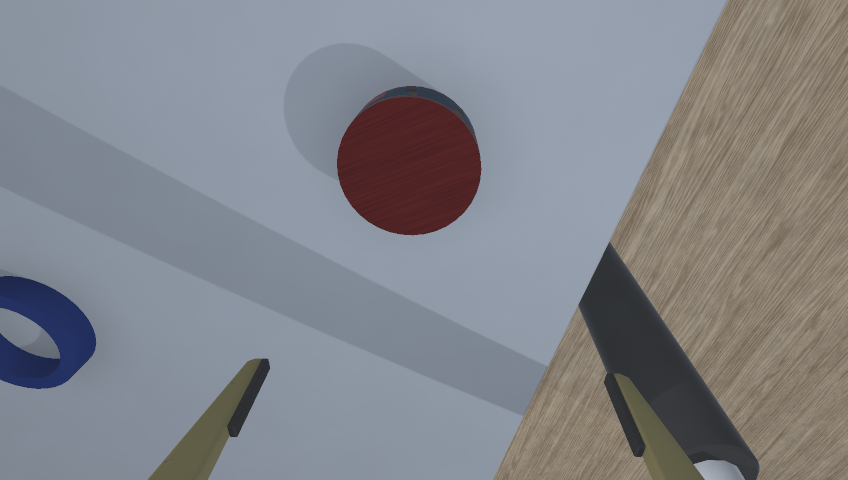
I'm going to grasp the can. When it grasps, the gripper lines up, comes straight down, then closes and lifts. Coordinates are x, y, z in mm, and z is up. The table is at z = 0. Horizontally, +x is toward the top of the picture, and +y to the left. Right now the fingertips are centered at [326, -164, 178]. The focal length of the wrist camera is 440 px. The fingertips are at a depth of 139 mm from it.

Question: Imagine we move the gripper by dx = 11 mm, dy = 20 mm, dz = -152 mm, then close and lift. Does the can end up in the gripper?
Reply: Yes

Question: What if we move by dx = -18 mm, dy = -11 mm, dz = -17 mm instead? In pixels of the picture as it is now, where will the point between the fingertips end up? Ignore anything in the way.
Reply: [466, 373]

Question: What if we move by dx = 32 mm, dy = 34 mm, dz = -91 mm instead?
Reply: [368, 174]

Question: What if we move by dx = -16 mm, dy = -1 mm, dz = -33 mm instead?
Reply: [439, 337]
